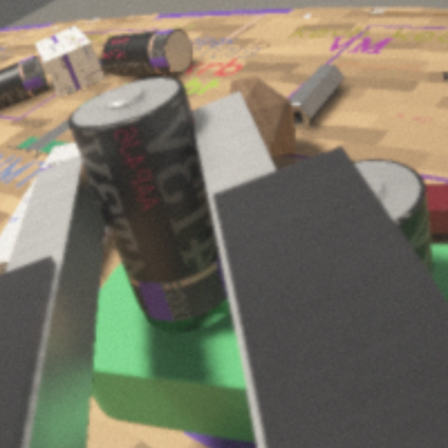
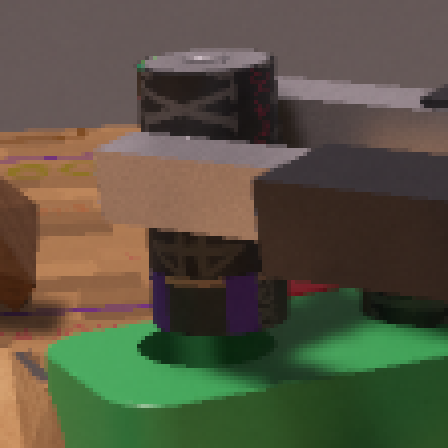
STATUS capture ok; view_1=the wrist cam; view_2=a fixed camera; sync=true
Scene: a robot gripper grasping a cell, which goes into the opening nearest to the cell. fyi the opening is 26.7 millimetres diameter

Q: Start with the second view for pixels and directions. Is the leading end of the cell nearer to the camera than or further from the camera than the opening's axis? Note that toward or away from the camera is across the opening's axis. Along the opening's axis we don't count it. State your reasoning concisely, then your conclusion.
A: The second view: bottom at [221, 319], opening at [207, 344]
The first view: bottom at [187, 287], opening at [191, 294]
Let g be the gap along the axis, d the offset away from the second view's camera, and s the offset to the right in the second view
s ≈ 2.9 mm
In the second view it looks 4.7 mm out along the axis: 0.95 g + 0.32 d = 4.7
In the first view it looks -0.3 mm across the axis (right is positive): 0.86 d + 0.51 s = -0.3
Solving: g = 5.6 mm, d = -2.1 mm
Answer: Nearer
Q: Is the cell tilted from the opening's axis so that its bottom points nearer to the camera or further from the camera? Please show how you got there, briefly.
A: If it were straight, the cell would be seen about 72° from end-on
It's seen about 76° from end-on
Its top leans 76 - 72 = 4° further from the camera, so its bottom points nearer to the camera
Answer: Nearer
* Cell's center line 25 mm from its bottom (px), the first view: [158, 201]
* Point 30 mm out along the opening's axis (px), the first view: [154, 199]
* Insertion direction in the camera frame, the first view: [0.32, 0.81, 0.50]
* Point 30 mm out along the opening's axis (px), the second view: [201, 194]
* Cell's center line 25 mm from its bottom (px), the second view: [214, 191]
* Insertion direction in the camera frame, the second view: [0.02, 0.92, 0.38]
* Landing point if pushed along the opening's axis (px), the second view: [222, 347]
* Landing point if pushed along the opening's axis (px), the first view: [193, 303]
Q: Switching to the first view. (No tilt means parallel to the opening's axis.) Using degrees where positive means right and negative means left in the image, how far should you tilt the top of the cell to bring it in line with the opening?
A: -2°
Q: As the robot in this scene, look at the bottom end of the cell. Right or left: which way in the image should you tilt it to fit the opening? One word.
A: right
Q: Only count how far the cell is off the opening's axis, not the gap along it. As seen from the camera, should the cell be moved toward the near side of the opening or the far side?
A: far
